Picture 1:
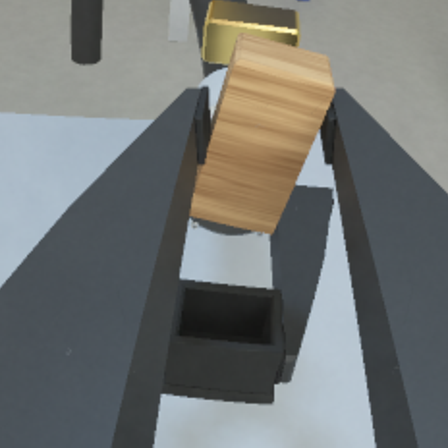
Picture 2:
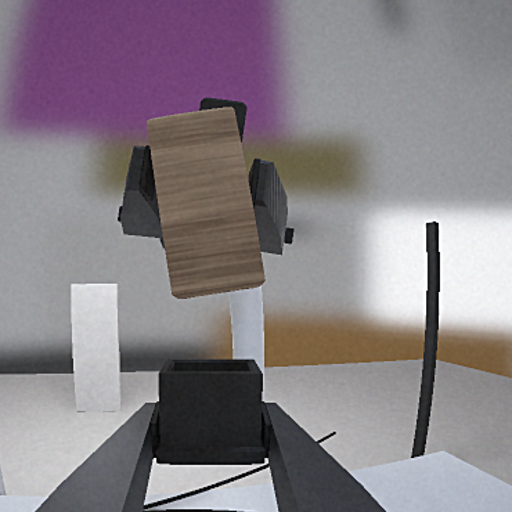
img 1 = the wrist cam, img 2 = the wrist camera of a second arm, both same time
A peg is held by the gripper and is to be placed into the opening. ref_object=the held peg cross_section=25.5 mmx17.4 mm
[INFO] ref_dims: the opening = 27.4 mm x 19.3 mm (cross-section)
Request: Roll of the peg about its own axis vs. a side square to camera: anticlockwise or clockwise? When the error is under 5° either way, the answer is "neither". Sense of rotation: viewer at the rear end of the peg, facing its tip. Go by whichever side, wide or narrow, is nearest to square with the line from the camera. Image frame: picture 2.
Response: neither

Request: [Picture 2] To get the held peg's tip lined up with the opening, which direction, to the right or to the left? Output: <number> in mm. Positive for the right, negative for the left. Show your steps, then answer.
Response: Tip at (218, 292), opening at (210, 365)
Gap along the axis ≈ 25.8 mm
Pushed straight in, it lands at (218, 379)
Its miss has a component of 8.1 px to the right
Scale that way ≈ 3.06 px/mm
Offset = 8.1 / 3.06 = 2.6 mm
Answer: -2.6

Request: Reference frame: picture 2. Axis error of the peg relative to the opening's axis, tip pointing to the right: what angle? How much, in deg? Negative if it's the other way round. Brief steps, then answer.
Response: Tip at (218, 292)
50 mm back along its center line: (193, 135)
If it were straight, that would be at (218, 130)
The difference has a component of 25.6 px to the left
At about 3.29 px/mm, that's 25.6 / 3.29 = 7.8 mm
Its rear end leans asin(7.8 / 50) = 9° that way, so its tip points to the right
Answer: 9

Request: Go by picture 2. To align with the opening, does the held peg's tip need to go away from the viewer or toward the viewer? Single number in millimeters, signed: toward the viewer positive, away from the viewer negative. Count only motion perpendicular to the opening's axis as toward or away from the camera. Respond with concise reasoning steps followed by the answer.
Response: Picture 2: tip at (218, 292), opening at (210, 365)
Picture 1: tip at (231, 208), opening at (226, 314)
Let g be the gap along the axis, d the offset away from picture 2's camera, and s the offset to the right in picture 2
s ≈ 2.6 mm
In picture 2 it looks 21.0 mm out along the axis: 0.98 g + 0.2 d = 21.0
In picture 1 it looks 32.5 mm out along the axis: 0.61 g - 0.79 d - 0.04 s = 32.5
Solving: g = 25.8 mm, d = -21.4 mm
Answer: -21.4

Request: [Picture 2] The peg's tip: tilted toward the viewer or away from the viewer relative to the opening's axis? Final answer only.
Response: toward

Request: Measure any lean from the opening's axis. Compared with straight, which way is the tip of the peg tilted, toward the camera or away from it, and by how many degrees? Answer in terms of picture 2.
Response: Toward the camera, 2°
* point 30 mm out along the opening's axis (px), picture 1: (237, 249)
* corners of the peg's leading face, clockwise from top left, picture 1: (196, 183), (267, 200), (267, 233), (191, 216)
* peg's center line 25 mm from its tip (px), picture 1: (253, 146)
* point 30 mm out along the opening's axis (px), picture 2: (210, 279)
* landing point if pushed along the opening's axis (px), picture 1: (223, 264)

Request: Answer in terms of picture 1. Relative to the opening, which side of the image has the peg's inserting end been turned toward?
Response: Left

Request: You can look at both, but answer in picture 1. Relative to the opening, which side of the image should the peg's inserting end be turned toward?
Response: Right

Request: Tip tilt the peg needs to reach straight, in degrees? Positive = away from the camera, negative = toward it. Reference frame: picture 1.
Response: -2°

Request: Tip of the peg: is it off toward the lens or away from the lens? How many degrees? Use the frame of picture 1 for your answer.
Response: Away from the lens, 2°
